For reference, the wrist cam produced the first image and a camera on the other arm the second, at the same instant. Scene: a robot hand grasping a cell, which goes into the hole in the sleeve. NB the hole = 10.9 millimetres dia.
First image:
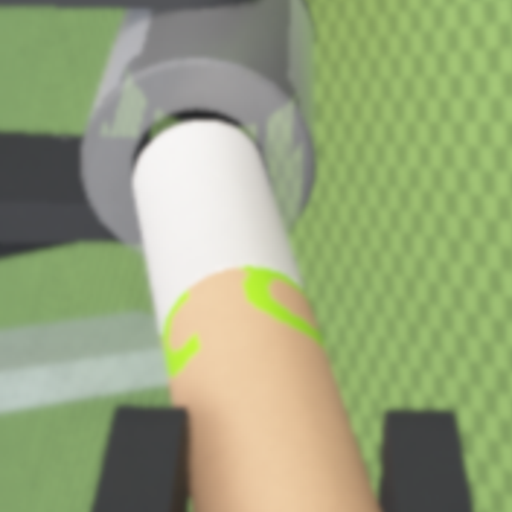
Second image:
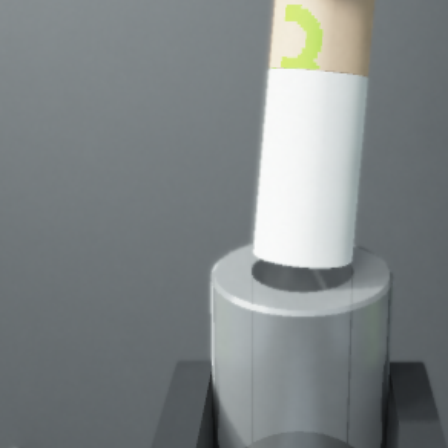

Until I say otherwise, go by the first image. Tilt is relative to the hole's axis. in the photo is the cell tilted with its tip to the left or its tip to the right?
left
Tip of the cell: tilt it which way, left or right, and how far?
12.4° to the right
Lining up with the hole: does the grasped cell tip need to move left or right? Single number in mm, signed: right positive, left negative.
-0.1
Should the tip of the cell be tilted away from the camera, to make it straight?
Yes
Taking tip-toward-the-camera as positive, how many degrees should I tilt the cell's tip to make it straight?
-2.1 degrees
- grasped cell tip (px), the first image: (198, 175)
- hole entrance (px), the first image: (198, 168)
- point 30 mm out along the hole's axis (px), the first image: (163, 396)
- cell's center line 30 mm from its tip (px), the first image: (263, 428)
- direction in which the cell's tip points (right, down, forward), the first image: [-0.22, -0.37, 0.90]
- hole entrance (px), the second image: (302, 269)
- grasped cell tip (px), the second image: (302, 259)
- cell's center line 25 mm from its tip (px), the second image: (323, 26)
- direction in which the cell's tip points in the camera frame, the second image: [-0.09, 1.00, 0.01]
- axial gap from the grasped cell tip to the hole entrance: 1.2 mm
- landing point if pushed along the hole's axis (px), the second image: (302, 269)
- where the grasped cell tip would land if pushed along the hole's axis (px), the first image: (199, 168)
